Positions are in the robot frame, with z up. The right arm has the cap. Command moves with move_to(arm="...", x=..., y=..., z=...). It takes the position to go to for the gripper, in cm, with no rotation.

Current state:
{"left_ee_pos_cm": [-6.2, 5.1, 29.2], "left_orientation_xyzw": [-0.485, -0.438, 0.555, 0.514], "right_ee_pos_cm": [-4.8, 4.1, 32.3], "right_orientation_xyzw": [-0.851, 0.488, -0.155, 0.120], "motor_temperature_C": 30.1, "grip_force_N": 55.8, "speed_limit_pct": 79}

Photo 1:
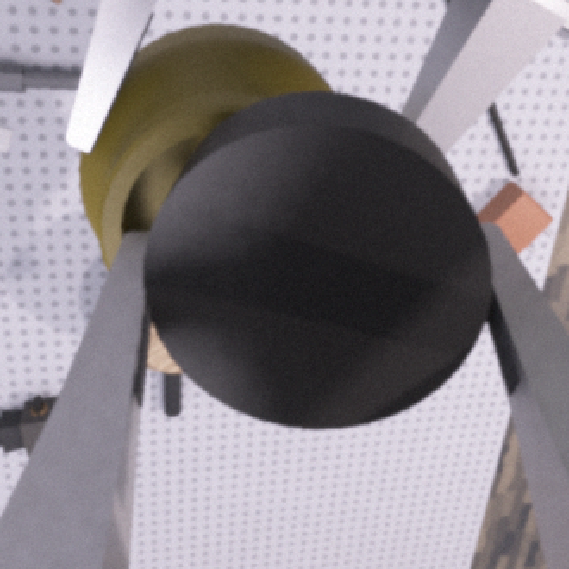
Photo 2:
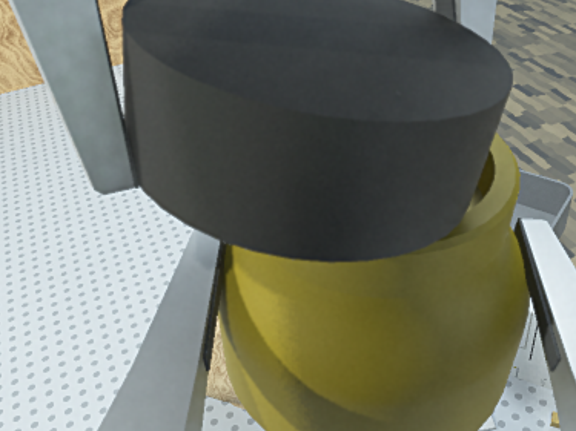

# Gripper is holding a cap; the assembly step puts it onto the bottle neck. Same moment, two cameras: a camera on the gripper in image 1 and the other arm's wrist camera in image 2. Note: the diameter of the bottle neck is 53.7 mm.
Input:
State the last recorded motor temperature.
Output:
30.1 C
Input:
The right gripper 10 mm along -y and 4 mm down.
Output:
move_to(arm="right", x=-4.8, y=3.1, z=31.9)
